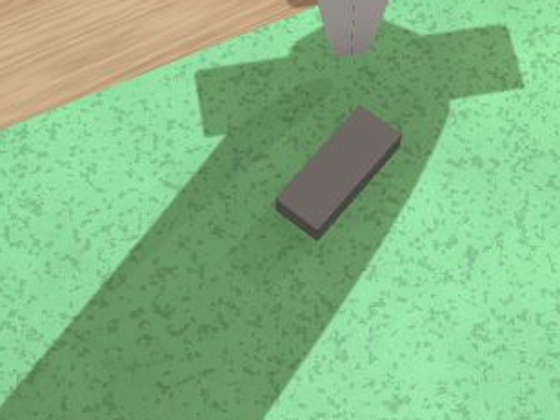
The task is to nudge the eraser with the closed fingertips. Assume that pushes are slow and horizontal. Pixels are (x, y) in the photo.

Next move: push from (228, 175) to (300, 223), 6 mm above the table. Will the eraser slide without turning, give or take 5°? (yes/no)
no
